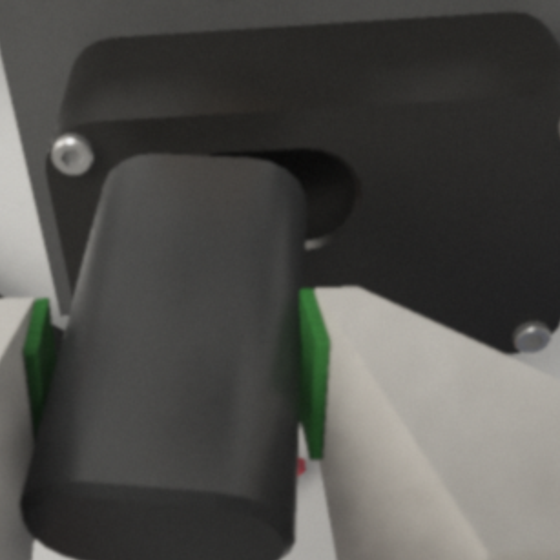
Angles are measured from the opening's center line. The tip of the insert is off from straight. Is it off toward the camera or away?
toward
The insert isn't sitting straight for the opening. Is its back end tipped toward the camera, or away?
Away
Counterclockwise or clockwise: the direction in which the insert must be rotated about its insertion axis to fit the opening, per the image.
counterclockwise
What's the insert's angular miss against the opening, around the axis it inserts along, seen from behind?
3.5 degrees clockwise
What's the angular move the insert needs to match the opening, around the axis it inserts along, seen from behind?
3.5 degrees counterclockwise
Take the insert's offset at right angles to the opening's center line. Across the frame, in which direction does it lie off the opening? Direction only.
left
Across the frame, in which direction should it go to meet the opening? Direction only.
right
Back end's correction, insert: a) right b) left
a
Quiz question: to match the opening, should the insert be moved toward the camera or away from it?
Away from it
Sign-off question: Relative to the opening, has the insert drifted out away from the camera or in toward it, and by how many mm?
In toward the camera, 10.5 mm
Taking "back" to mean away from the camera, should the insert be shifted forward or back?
back
